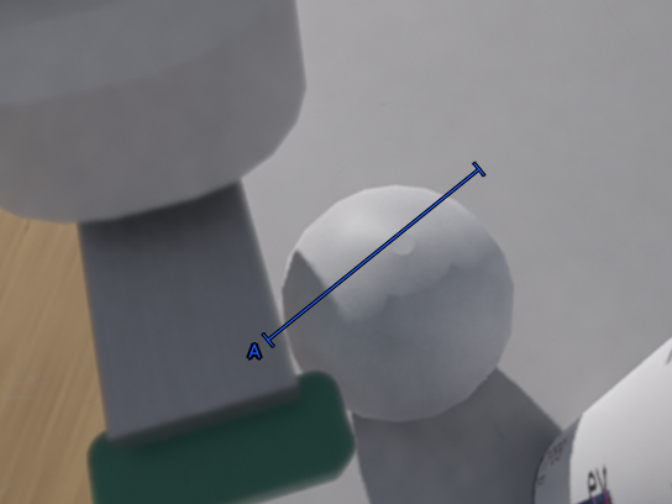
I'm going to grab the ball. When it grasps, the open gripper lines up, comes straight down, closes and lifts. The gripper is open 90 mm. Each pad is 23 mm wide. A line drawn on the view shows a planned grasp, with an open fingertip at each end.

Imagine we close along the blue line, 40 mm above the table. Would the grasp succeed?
Yes
